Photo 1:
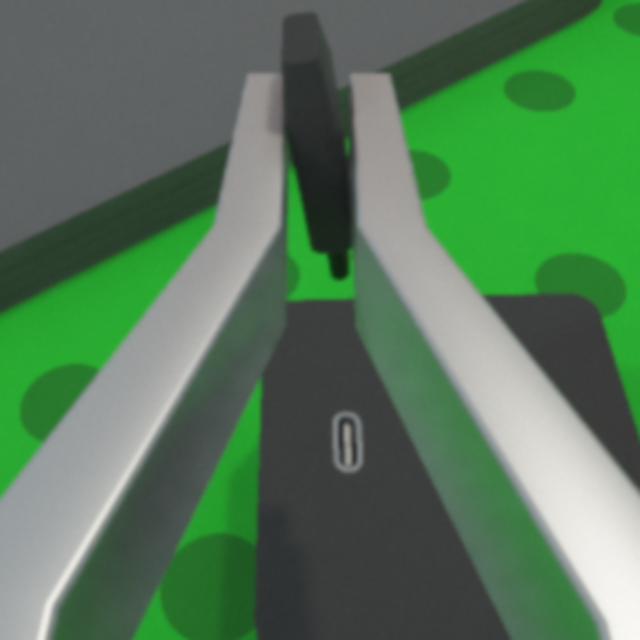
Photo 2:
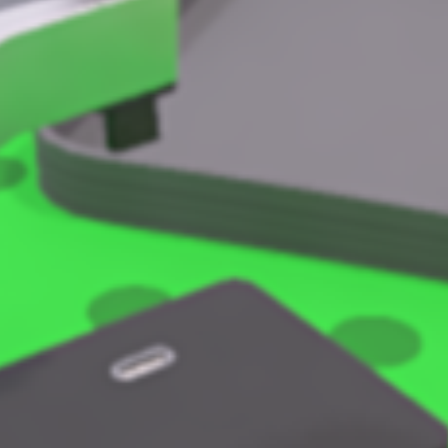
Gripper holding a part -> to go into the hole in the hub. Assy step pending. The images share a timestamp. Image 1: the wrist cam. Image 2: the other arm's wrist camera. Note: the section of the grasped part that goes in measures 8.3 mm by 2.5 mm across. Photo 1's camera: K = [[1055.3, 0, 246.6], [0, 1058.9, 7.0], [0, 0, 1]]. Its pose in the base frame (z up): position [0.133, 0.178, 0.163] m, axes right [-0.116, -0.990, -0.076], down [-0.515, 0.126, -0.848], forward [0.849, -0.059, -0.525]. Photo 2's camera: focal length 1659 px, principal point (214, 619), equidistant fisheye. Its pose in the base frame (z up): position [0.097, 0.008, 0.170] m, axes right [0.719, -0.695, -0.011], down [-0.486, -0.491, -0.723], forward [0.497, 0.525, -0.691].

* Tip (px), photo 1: (339, 257)
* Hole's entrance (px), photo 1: (347, 441)
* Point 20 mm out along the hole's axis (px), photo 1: (343, 346)
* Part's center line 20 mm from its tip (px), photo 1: (317, 133)
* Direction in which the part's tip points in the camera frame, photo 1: [0.18, 0.84, 0.52]
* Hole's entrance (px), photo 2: (142, 363)
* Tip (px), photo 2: (134, 145)
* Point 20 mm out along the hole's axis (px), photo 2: (137, 248)
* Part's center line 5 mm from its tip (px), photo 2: (130, 111)
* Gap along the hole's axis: 36.4 mm
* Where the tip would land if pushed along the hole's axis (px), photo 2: (143, 363)
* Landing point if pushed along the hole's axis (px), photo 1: (347, 440)

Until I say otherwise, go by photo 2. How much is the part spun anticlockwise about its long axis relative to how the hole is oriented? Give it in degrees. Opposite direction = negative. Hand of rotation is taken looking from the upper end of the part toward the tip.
-1

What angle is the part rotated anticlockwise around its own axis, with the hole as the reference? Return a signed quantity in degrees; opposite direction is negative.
-1

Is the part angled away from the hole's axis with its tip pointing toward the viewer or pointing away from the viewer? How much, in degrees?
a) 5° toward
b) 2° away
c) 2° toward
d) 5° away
a

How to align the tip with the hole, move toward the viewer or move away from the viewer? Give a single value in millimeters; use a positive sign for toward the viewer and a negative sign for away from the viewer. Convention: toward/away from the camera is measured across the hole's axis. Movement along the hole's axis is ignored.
0.1
